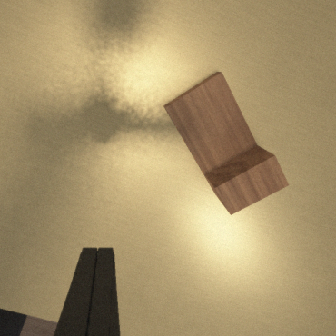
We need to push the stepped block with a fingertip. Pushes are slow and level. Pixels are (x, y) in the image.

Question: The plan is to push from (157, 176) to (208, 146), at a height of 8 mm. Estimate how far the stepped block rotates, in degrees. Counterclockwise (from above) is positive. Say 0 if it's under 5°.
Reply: -19

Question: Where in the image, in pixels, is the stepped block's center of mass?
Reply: (229, 156)

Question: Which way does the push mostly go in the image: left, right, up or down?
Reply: right
